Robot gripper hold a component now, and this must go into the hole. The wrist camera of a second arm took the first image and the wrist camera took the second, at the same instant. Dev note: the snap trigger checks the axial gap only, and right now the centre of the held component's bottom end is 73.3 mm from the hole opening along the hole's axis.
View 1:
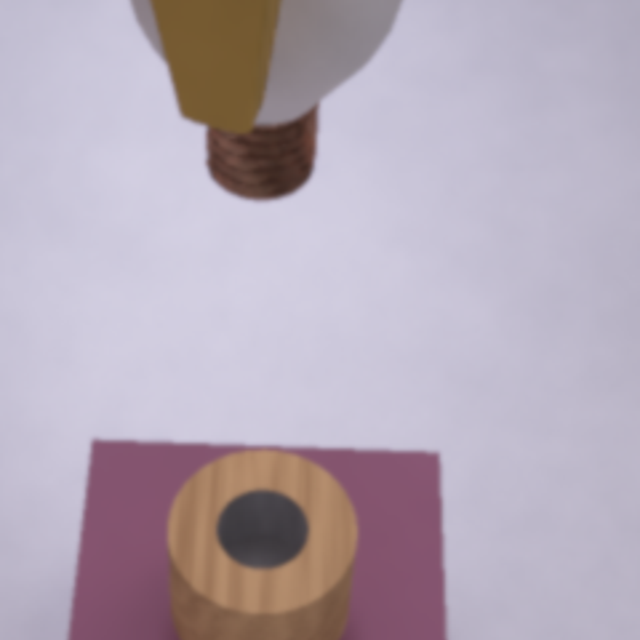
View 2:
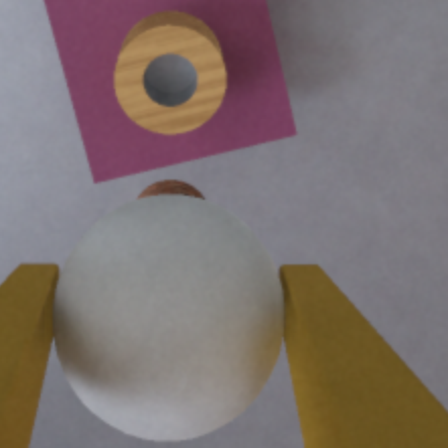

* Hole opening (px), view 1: x=262, y=528
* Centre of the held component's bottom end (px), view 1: x=260, y=163
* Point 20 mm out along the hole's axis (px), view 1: x=265, y=446
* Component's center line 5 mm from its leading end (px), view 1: x=261, y=130
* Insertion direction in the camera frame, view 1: [-0.04, 0.67, 0.74]
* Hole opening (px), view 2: x=170, y=80
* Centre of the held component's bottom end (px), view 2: x=170, y=215
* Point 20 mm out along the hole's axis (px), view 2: x=169, y=104
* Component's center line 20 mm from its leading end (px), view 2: x=169, y=280
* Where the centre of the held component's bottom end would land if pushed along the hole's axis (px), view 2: x=172, y=86
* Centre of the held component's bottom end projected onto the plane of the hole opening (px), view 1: x=250, y=529
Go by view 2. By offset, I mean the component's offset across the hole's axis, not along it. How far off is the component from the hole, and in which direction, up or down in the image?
1.6 mm down
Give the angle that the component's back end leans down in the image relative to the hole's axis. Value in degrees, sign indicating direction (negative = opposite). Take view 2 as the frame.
0
